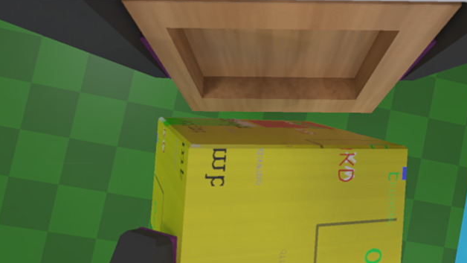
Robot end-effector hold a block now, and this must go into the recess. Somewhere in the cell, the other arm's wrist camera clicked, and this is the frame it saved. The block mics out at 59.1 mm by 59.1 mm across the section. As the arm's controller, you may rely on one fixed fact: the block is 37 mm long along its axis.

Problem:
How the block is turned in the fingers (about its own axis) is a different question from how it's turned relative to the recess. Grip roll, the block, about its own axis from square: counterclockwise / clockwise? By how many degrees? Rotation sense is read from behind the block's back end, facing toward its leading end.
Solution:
counterclockwise, 25°
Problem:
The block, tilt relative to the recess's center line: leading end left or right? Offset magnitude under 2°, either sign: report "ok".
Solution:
right
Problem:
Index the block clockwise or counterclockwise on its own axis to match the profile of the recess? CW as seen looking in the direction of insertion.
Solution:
counterclockwise
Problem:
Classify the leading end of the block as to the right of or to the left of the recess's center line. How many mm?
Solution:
left, 4.0 mm
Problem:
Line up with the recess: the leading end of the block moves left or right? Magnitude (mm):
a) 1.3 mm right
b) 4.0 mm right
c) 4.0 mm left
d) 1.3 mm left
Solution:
b
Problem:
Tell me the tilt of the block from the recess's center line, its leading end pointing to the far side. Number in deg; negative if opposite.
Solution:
-20
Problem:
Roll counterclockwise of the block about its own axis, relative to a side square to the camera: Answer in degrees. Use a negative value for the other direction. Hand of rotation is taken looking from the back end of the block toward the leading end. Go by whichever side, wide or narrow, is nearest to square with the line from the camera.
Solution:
-21
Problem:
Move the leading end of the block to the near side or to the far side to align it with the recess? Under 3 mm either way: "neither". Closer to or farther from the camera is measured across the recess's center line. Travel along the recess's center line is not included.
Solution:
neither
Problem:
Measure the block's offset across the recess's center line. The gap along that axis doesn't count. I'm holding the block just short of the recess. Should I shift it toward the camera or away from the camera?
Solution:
I should shift it away from the camera.
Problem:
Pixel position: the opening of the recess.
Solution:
(280, 71)
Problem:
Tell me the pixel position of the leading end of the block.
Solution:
(267, 129)
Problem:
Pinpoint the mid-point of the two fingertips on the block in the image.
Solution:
(263, 212)
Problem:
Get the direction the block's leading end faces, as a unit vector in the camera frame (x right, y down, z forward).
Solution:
[0.07, -1.00, 0.02]
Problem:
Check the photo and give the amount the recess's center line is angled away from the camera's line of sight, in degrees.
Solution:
69°
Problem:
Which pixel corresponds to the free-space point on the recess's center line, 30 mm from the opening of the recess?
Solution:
(280, 163)
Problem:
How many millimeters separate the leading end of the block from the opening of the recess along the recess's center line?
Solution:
19.9 mm
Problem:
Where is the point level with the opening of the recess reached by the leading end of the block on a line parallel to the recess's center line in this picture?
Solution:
(268, 69)
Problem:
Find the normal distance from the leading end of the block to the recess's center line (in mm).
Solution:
4.3 mm
